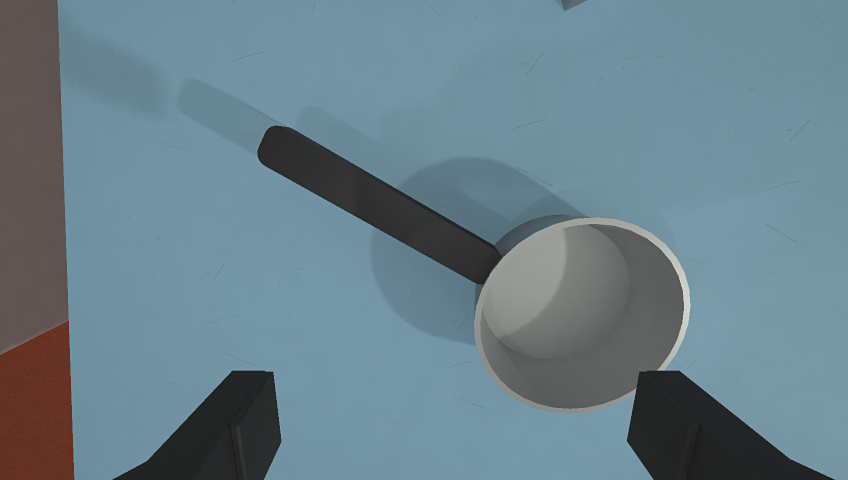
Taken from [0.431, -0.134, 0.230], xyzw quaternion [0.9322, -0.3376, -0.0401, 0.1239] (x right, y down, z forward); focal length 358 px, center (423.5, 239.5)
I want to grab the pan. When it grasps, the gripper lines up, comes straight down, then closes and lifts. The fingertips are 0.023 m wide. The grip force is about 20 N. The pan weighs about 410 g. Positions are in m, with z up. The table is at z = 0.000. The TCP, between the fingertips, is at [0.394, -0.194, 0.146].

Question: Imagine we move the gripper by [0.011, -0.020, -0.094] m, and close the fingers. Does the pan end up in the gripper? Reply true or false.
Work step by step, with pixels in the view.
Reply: Open fingertips: [387, 294] and [569, 294]
Their height above the table: 0.052 m
Way in: clear.
Between the pads: nothing. They close 0.006 m short of it.
Answer: false

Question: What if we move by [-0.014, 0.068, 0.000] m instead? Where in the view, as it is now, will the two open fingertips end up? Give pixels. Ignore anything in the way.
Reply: [36, 257] and [439, 258]

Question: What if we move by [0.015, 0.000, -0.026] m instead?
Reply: [338, 328] and [625, 328]

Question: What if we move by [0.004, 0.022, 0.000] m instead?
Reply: [226, 344] and [599, 344]

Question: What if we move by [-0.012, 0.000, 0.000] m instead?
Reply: [248, 429] and [596, 428]
